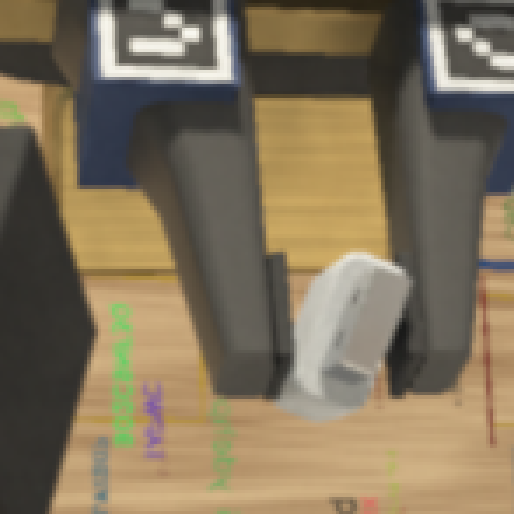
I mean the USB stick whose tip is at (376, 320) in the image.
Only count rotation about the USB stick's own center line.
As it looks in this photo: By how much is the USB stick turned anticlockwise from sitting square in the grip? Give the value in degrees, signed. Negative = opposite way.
-22.5
